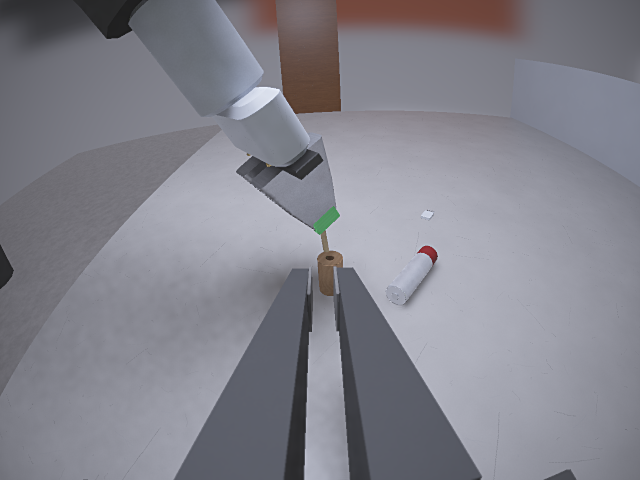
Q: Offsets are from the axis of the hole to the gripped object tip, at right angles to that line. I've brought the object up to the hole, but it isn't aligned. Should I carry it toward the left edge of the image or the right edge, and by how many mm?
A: The right edge, 2.5 mm
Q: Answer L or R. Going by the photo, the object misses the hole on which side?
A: L
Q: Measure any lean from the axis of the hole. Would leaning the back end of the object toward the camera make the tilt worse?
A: No
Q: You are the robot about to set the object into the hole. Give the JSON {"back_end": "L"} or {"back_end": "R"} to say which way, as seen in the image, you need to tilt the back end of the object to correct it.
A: {"back_end": "R"}
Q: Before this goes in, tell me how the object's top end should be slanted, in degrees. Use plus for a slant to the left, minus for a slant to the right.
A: -7°
